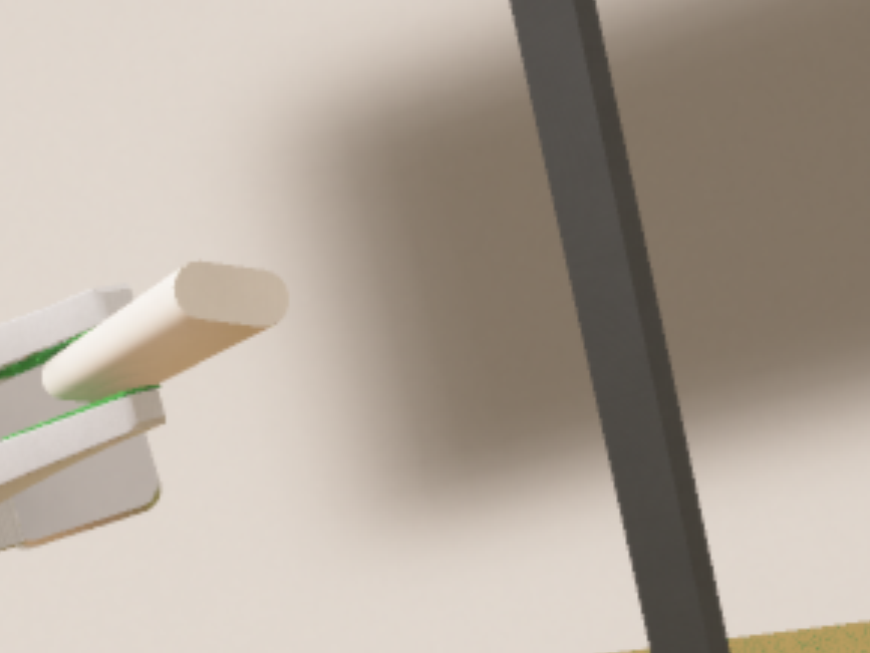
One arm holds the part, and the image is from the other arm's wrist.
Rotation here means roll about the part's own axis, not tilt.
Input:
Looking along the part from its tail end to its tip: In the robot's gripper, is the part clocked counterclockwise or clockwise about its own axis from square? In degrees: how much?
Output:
Counterclockwise, 20°

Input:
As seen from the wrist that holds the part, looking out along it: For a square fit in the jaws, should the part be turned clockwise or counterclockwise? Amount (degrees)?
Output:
Clockwise, 20°
